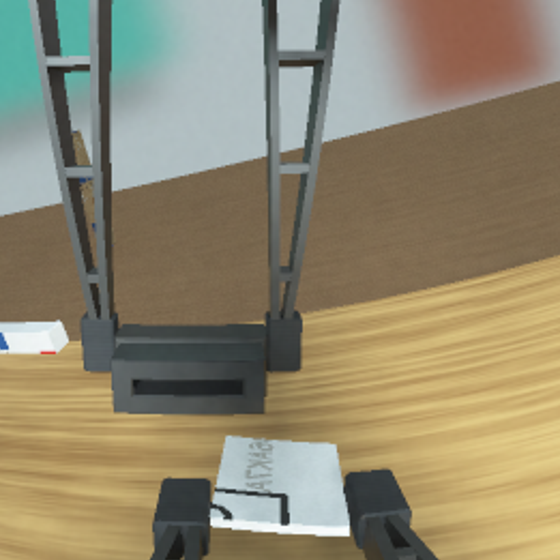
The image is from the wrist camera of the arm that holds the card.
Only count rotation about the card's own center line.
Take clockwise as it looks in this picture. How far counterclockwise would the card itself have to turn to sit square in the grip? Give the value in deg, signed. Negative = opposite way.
6
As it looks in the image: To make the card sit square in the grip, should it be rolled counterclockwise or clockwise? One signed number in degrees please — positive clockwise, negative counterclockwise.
-6
